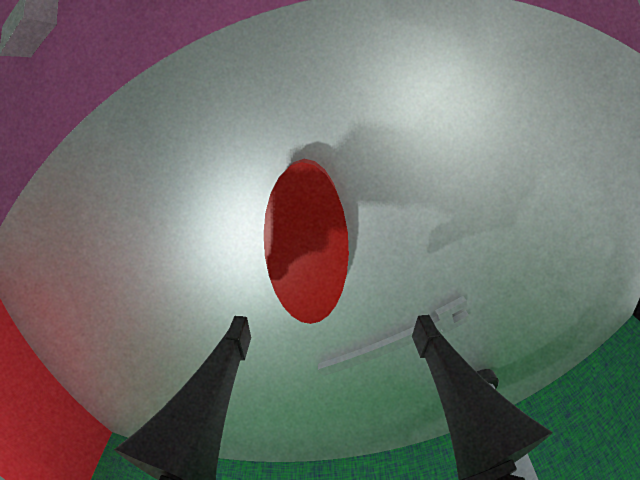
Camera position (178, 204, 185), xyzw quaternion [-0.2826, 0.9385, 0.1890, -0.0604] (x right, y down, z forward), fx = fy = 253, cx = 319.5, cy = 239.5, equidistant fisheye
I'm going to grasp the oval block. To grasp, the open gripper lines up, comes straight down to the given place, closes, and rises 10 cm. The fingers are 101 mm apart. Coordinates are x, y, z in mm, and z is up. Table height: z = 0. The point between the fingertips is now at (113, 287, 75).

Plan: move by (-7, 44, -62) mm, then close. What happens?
It slips out as the fingers close.

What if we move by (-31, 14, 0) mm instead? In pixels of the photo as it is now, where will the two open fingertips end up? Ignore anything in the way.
(282, 359) and (428, 353)

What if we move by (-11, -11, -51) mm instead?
(283, 279) and (412, 278)

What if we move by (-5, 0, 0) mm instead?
(256, 331) and (419, 329)

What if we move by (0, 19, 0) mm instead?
(238, 344) and (393, 345)

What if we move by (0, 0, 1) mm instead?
(249, 328) and (414, 327)

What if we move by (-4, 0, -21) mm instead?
(261, 309) and (408, 308)

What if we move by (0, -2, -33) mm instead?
(260, 294) and (401, 294)

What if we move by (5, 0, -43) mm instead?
(256, 285) and (392, 285)
